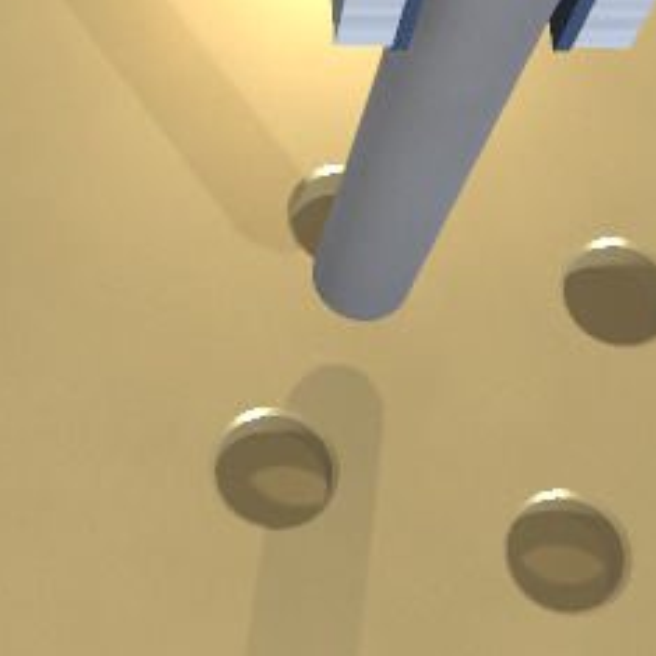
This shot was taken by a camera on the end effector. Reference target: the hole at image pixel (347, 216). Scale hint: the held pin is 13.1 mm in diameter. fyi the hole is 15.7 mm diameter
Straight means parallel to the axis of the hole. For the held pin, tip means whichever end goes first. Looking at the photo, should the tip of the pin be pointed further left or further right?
It should be pointed further right.

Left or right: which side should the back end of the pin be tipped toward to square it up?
Left

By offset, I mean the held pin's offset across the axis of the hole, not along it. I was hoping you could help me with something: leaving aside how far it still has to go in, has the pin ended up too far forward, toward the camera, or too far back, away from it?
forward

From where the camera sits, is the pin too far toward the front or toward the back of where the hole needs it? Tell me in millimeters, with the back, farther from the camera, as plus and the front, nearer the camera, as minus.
-13.8 mm

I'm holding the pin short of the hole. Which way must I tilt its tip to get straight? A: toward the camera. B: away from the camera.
A

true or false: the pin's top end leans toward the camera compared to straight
true

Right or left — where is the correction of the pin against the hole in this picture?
Left

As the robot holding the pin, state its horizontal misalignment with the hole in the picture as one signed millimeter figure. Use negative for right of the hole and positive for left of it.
-4.3 mm

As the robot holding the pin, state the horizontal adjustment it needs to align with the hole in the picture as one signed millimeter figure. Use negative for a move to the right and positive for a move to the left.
+4.3 mm
